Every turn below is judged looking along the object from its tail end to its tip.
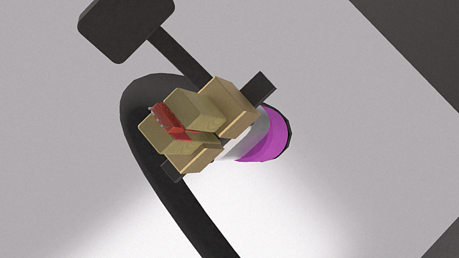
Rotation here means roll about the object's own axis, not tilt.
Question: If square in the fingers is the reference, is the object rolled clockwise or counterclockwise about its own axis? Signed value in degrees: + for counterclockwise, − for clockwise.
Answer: 5

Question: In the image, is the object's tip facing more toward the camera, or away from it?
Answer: toward
